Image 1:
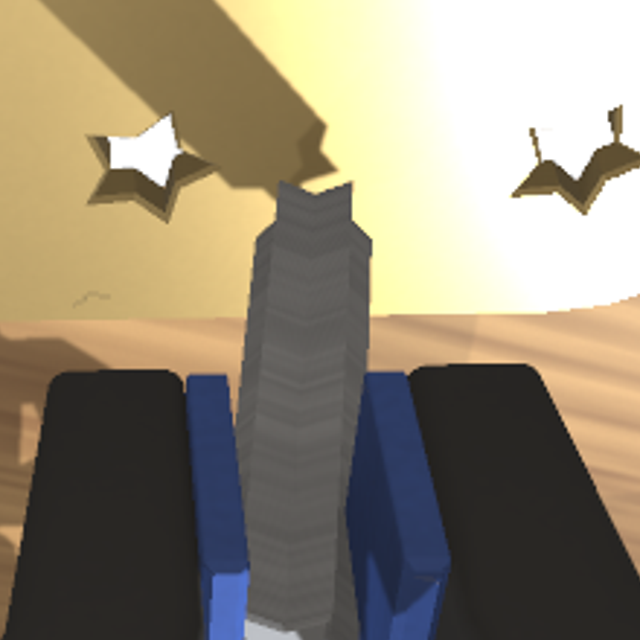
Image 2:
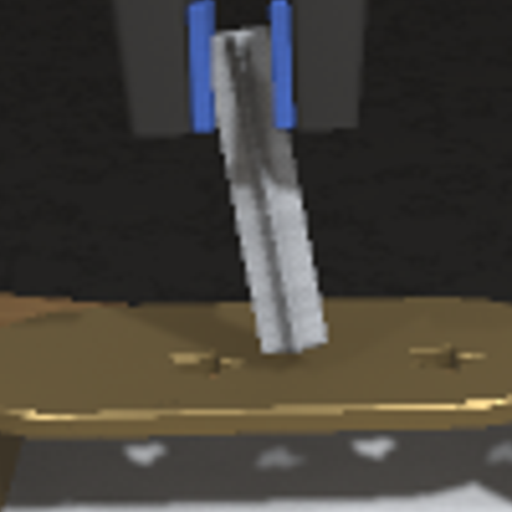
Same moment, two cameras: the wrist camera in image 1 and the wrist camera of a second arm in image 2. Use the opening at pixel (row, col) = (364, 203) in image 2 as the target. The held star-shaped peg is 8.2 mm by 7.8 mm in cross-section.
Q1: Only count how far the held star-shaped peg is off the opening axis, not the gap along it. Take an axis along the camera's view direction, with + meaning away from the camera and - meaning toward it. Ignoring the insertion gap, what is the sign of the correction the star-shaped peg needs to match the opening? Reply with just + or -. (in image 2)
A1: +
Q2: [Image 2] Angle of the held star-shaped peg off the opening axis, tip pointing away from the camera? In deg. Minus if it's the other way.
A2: -8
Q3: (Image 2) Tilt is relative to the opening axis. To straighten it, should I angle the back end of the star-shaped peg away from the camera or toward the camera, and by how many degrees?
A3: Toward the camera, 8 degrees
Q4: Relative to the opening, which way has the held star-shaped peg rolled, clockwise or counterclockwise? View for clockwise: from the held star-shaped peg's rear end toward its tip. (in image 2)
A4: clockwise
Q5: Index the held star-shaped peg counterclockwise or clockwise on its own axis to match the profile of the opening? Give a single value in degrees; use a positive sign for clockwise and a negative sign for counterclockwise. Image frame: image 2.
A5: -14
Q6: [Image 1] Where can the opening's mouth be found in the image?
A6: (147, 169)
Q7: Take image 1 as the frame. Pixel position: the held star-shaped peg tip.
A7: (314, 220)
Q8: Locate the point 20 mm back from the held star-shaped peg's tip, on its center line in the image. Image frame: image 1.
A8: (301, 407)
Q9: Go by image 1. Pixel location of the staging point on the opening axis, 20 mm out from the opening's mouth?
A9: (157, 385)
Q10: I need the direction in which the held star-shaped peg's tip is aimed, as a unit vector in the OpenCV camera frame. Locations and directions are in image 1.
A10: [0.14, -0.75, 0.64]
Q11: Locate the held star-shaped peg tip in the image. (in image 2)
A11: (294, 347)
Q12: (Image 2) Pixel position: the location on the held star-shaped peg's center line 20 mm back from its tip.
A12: (265, 193)
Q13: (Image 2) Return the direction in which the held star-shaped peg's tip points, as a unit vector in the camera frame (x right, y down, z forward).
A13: [0.20, 0.91, 0.35]
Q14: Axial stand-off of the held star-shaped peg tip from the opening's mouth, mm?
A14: 3 mm
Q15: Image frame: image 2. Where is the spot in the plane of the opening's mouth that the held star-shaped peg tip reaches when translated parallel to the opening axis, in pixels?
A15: (295, 368)
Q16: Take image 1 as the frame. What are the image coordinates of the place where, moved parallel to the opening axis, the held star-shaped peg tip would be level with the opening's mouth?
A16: (310, 192)
